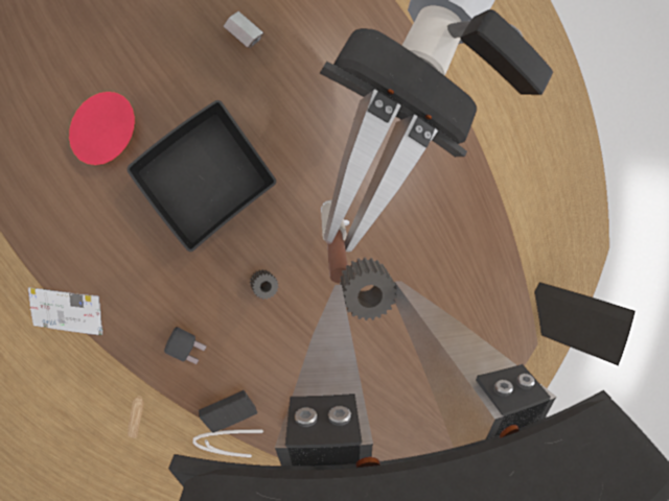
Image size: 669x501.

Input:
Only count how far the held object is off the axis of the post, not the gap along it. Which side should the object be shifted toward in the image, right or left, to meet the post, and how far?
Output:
Left, 14.8 mm
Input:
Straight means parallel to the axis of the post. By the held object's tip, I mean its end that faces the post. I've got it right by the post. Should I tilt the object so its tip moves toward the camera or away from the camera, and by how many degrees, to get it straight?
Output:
Tip toward the camera, 17.1°
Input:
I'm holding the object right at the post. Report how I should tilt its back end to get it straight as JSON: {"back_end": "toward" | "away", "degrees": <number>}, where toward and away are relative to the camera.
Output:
{"back_end": "away", "degrees": 17.1}
